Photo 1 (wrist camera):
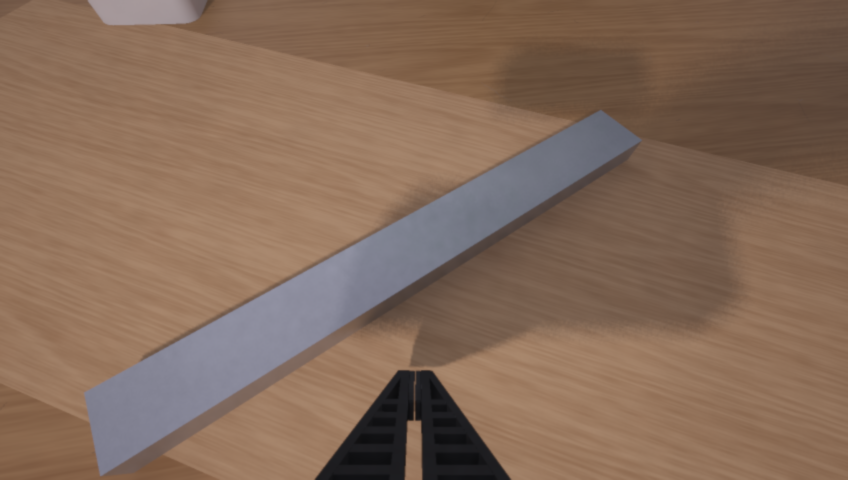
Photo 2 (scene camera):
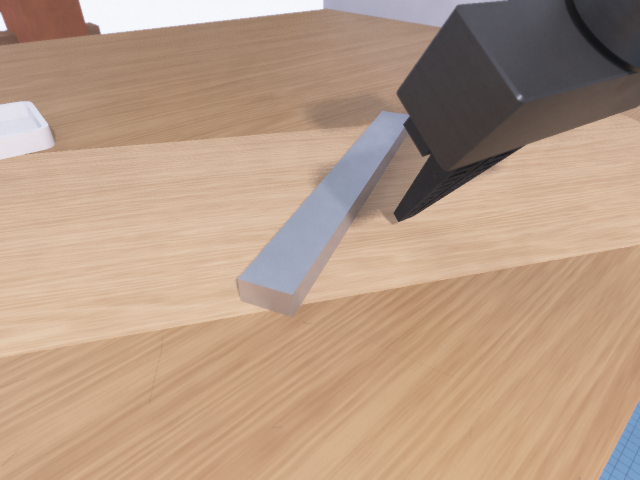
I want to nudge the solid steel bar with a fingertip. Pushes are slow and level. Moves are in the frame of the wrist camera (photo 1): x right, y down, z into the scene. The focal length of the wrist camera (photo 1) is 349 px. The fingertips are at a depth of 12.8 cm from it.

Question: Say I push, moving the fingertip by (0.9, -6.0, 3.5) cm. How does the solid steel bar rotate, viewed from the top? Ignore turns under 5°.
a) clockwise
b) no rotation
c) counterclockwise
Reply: b

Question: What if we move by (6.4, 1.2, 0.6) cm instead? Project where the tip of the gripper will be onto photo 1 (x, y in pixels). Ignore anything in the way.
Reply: (582, 402)
